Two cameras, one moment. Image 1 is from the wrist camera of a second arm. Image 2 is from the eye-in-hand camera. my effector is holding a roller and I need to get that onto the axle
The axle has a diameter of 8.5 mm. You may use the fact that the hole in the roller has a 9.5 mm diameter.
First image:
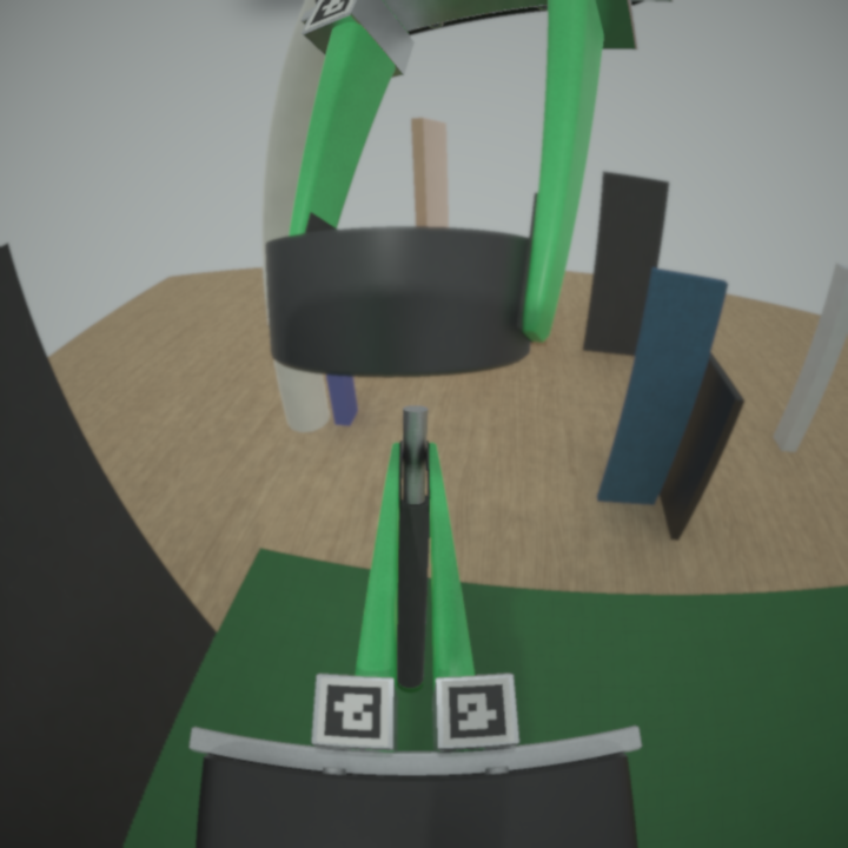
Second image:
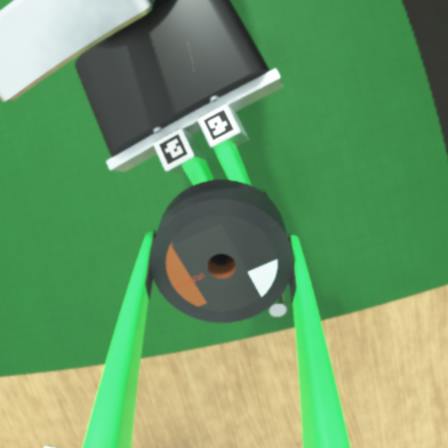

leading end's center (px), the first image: x=400, y=348
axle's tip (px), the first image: x=415, y=408
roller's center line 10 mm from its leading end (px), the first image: x=400, y=294
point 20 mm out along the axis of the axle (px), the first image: x=416, y=350
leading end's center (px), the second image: x=222, y=238
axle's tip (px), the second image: x=277, y=310
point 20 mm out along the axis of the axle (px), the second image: x=281, y=337
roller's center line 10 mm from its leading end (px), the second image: x=221, y=251
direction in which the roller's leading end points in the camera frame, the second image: [0.00, -0.39, 0.92]
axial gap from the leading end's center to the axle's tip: 28 mm
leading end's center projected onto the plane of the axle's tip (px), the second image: x=222, y=205
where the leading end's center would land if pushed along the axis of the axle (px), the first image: x=398, y=490
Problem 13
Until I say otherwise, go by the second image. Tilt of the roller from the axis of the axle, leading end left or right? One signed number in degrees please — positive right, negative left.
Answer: 0
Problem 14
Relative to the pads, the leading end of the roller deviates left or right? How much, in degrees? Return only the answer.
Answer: 0 degrees
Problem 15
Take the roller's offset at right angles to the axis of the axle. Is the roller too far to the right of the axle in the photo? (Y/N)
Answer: N
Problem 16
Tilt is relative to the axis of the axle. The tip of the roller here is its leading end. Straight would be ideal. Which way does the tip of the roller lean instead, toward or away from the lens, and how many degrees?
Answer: Away from the lens, 3°
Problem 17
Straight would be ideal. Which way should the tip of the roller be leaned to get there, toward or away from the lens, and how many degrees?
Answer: Toward the lens, 3°
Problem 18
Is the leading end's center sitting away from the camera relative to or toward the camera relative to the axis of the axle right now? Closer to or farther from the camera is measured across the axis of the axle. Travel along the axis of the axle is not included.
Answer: toward
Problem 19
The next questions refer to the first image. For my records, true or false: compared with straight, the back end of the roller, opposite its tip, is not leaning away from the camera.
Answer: True
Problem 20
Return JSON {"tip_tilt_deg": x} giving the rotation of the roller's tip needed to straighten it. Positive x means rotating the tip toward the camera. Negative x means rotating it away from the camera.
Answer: {"tip_tilt_deg": 3}
